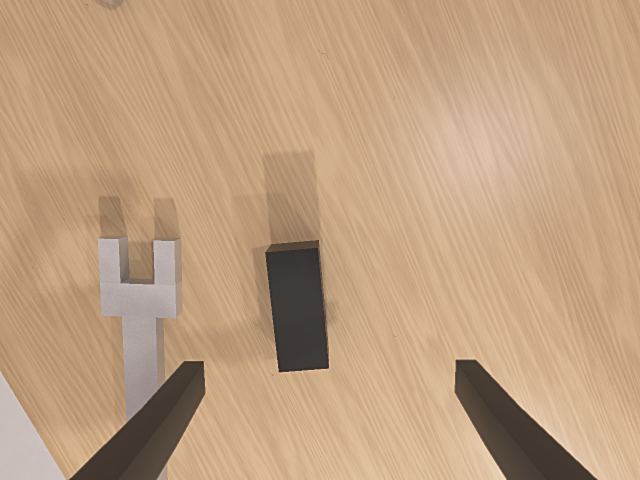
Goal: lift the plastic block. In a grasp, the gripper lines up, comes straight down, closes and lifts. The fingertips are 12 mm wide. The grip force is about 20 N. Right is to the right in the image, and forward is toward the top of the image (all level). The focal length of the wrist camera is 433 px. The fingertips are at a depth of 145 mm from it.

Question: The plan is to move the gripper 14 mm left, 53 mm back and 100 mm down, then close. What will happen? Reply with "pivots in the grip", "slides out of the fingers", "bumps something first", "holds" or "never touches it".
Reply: never touches it
